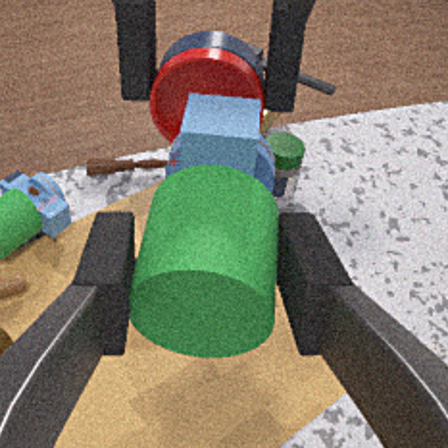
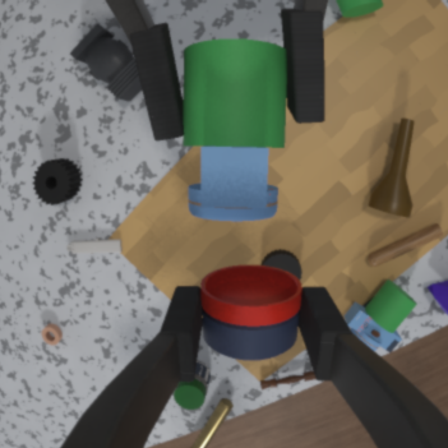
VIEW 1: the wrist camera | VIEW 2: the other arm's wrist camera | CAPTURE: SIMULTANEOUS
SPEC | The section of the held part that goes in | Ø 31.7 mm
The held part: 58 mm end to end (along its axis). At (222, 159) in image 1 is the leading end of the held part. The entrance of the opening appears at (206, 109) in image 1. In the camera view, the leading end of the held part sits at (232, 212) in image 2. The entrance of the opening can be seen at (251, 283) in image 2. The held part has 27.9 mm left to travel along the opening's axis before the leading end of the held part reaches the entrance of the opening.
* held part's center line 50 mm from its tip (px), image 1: (203, 289)
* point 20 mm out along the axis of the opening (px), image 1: (200, 141)
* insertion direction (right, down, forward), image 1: [0.13, -0.73, 0.67]
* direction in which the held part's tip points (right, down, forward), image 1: [0.14, -0.76, 0.63]
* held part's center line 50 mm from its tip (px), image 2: (235, 74)
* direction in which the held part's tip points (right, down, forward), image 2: [-0.02, 0.89, 0.45]
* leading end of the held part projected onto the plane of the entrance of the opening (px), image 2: (232, 282)
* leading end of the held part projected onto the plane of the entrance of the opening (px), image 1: (227, 111)
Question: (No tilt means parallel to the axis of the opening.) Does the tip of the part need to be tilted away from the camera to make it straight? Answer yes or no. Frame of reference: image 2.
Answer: yes
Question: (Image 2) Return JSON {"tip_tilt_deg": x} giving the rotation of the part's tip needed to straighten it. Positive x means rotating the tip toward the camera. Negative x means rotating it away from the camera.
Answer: {"tip_tilt_deg": -3}
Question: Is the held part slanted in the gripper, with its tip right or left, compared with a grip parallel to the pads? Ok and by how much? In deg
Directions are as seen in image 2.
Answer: left, 8°
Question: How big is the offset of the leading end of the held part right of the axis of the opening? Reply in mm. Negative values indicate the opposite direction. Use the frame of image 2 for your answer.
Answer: -7.3
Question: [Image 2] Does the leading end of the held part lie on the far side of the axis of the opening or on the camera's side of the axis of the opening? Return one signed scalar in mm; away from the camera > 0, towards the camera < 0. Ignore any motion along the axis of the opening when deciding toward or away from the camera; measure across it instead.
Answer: +0.1
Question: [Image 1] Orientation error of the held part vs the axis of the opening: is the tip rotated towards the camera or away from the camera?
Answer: towards
